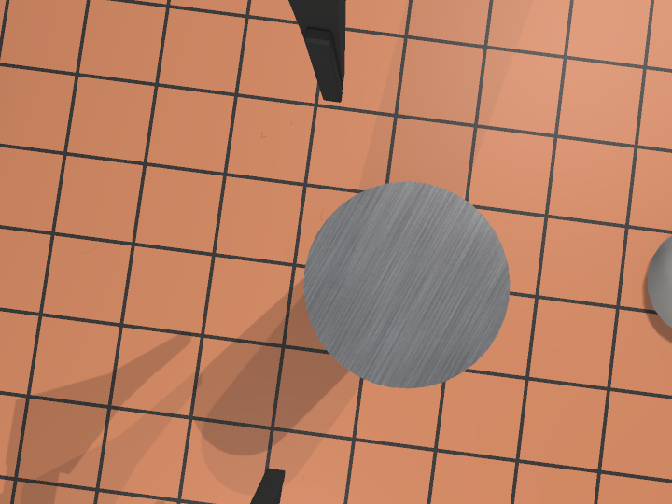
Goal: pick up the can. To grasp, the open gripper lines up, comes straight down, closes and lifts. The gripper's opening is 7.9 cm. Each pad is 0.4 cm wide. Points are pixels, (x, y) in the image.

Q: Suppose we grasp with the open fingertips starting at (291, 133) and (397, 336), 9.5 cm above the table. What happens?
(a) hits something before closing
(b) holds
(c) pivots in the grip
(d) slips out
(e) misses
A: a
